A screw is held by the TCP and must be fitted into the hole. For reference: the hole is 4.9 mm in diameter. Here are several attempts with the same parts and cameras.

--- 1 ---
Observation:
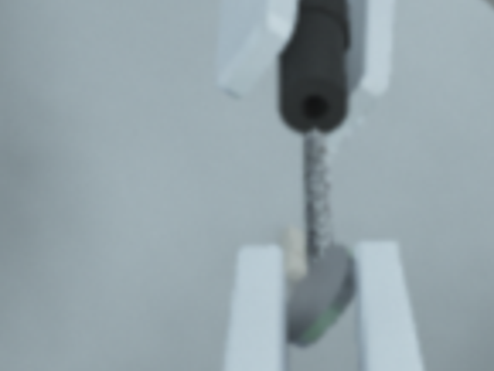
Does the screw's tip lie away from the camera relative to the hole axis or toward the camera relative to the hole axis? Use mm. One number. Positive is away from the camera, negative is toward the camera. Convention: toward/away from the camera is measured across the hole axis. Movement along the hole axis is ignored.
0
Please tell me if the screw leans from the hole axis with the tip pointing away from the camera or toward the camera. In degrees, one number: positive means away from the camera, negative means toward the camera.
0.0
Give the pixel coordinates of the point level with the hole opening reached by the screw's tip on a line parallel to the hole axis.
(313,107)

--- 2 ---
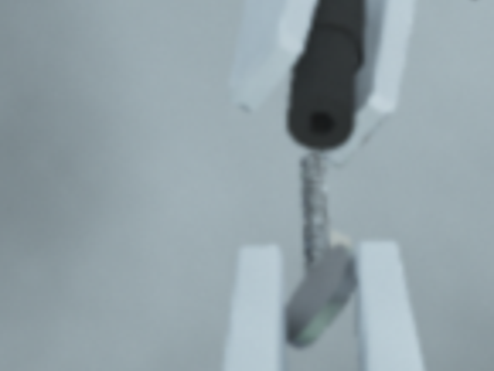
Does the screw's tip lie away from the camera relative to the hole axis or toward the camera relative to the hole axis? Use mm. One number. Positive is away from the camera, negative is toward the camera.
-1
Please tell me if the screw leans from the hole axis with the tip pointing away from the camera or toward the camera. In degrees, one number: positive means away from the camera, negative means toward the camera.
+6.6
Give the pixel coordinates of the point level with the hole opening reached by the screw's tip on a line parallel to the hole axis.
(315,119)

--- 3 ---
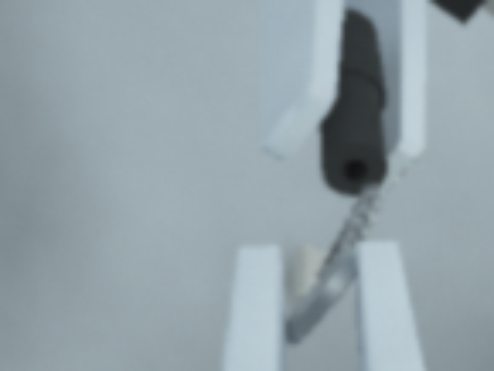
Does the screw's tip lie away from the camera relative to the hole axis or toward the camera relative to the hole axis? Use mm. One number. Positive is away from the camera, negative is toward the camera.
-5
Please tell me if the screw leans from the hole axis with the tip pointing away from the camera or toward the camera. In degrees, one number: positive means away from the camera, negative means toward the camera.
+16.8
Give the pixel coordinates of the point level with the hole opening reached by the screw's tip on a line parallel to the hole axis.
(367,148)

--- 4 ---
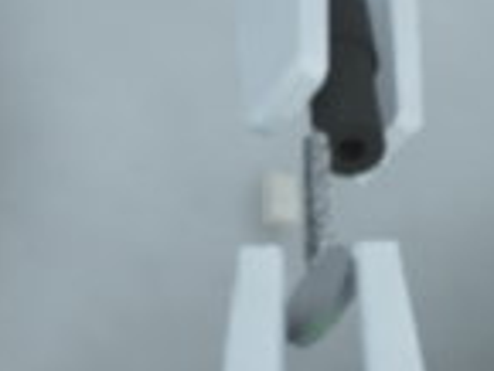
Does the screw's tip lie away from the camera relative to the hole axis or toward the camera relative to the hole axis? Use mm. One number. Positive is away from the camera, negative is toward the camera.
-3
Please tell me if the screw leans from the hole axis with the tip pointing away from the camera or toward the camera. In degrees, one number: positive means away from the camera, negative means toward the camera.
+6.0
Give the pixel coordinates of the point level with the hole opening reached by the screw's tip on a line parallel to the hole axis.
(315,139)

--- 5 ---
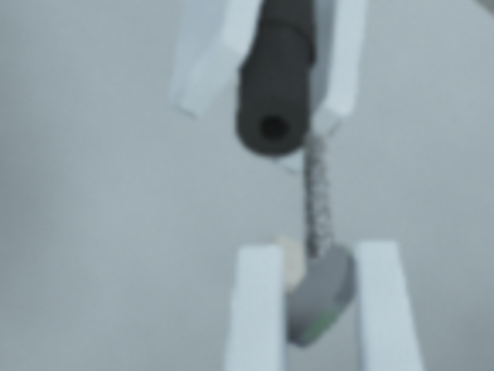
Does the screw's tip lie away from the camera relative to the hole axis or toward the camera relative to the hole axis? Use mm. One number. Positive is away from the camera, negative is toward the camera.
+2
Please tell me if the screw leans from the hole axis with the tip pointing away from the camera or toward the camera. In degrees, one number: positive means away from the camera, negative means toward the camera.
0.0
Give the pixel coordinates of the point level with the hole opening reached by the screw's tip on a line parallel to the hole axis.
(315,140)

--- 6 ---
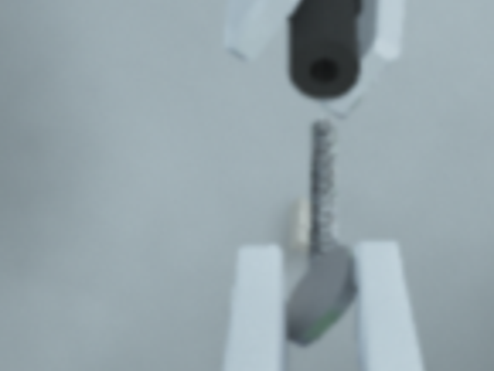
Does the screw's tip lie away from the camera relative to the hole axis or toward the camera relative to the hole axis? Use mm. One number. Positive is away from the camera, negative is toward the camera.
+3
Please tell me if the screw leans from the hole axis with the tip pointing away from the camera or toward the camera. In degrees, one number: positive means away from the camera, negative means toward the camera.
-3.0
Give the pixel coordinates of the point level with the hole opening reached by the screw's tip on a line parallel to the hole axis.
(323,88)

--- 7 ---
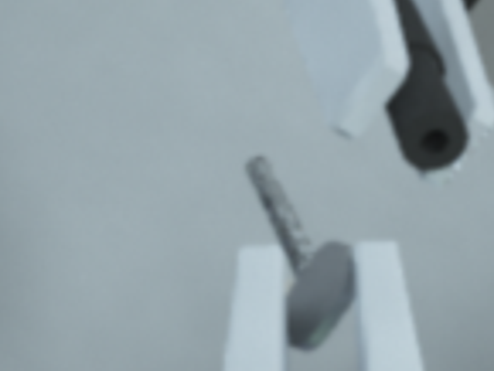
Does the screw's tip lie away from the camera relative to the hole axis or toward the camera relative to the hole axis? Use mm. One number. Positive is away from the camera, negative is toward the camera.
-6
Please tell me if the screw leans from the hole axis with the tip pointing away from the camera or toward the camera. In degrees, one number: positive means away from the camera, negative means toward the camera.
+1.1
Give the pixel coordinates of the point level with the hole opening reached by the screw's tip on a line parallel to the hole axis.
(256,161)

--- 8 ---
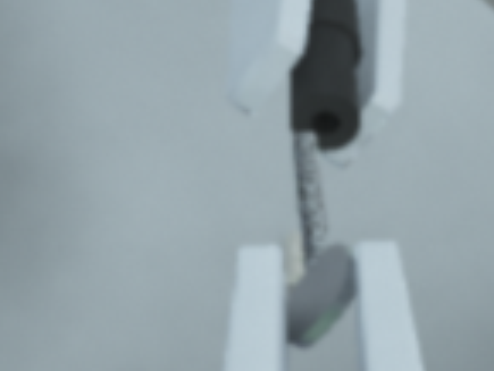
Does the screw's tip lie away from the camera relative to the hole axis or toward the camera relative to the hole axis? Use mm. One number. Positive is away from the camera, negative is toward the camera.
-2
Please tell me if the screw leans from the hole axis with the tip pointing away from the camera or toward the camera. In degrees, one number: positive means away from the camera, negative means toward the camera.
+0.1
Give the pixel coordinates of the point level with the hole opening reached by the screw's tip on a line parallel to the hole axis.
(303,115)
